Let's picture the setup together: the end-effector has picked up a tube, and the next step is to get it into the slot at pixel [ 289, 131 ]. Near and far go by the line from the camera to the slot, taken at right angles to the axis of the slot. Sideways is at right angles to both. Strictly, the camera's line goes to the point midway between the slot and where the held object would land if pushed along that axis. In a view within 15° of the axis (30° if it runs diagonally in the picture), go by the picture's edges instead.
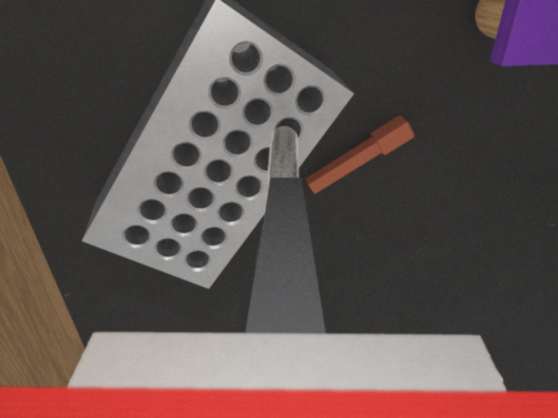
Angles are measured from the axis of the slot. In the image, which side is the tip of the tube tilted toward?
Right
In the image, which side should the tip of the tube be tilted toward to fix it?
Left
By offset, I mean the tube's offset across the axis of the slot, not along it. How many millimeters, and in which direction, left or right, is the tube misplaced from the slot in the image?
3.2 mm, left
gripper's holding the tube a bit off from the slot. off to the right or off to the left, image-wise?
to the left
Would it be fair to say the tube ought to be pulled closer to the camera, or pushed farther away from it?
pushed
